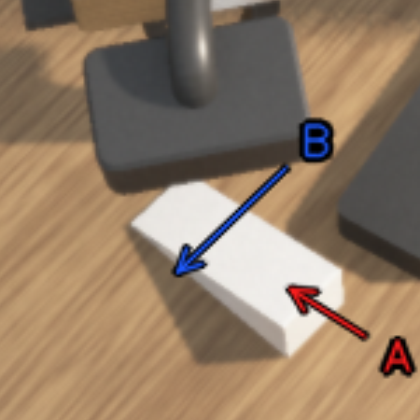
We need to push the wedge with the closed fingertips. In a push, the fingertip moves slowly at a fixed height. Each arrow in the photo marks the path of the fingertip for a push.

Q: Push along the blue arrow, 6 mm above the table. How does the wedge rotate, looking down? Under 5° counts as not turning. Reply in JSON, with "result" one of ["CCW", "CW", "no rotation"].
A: {"result": "CCW"}
